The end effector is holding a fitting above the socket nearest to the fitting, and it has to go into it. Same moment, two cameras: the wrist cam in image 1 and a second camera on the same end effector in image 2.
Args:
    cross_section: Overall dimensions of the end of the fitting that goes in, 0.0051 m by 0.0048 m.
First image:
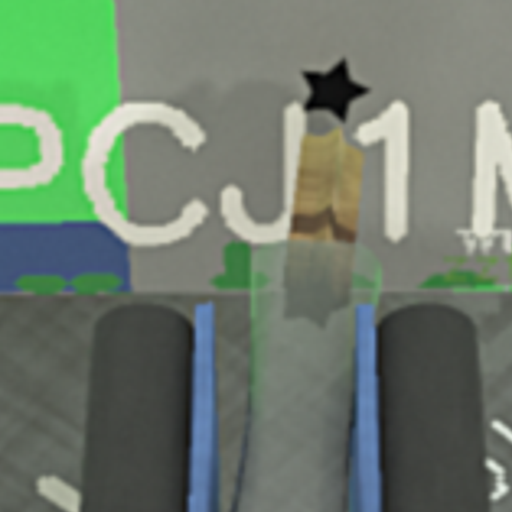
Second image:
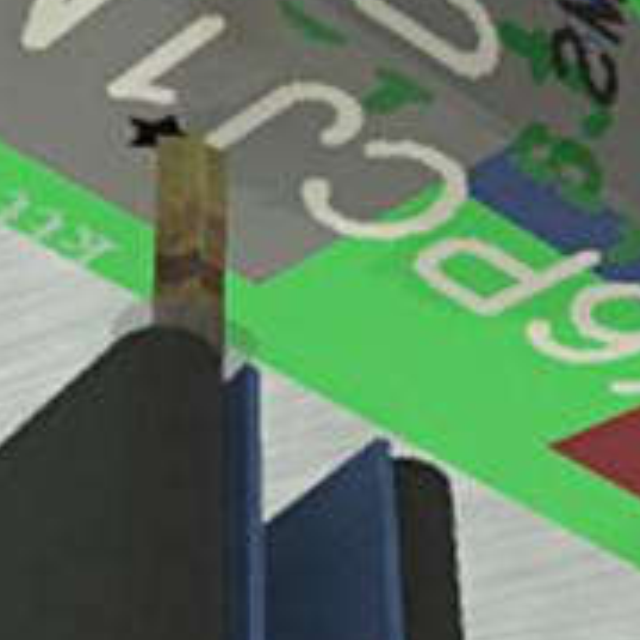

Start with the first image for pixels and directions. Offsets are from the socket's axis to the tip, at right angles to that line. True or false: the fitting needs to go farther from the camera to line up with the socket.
False
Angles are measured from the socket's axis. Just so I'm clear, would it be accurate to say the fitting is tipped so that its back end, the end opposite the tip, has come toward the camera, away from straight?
No
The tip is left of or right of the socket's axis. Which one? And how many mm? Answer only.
0.4 mm left
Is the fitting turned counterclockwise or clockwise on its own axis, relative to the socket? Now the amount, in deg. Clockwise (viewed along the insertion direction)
0 degrees
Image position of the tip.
(329, 150)
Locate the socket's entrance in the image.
(333, 90)
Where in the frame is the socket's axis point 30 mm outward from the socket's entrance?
(340, 300)
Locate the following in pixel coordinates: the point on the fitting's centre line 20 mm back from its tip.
(311, 318)
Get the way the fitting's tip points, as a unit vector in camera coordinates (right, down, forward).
[0.08, -0.69, 0.72]
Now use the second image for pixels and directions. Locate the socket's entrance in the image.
(161, 136)
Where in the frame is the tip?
(189, 150)
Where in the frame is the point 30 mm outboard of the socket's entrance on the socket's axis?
(82, 511)
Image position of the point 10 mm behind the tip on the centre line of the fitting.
(186, 268)
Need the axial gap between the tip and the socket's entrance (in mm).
2.8
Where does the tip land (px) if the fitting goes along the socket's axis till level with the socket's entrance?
(195, 117)
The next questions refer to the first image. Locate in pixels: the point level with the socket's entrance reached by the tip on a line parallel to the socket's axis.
(329, 133)
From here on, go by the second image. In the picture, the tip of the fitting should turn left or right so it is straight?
right
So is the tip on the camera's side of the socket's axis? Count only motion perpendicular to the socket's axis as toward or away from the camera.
yes
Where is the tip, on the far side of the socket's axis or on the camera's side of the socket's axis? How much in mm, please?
3.1 mm to the camera's side
